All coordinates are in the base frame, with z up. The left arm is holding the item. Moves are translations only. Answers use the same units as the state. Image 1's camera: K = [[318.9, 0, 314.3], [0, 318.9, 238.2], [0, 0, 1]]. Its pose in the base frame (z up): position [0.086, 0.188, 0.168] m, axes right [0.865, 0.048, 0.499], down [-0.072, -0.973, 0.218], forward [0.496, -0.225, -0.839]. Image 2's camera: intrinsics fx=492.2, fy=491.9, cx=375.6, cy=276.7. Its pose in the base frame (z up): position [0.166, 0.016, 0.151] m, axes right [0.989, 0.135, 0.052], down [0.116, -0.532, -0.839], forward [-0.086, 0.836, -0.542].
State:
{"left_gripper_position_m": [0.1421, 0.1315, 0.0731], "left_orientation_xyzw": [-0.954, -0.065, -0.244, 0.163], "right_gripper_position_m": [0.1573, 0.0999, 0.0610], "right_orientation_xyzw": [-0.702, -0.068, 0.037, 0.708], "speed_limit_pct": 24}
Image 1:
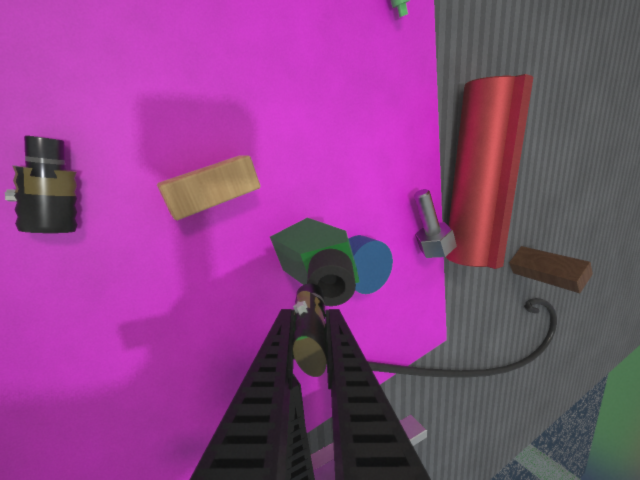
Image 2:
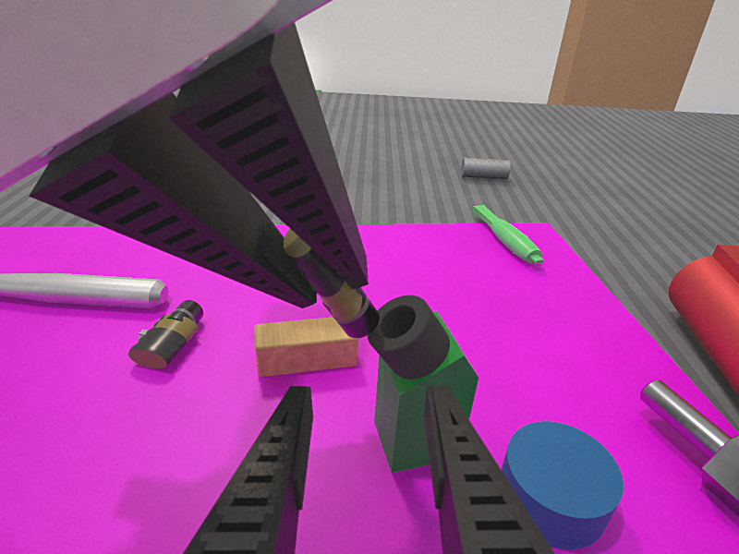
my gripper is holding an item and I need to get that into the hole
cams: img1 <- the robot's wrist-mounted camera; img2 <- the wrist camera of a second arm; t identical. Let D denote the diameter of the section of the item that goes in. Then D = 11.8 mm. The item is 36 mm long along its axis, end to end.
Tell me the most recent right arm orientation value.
[-0.702, -0.068, 0.037, 0.708]

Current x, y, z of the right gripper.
[0.1573, 0.0999, 0.0610]

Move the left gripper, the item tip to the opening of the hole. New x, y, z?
[0.1523, 0.1337, 0.0739]
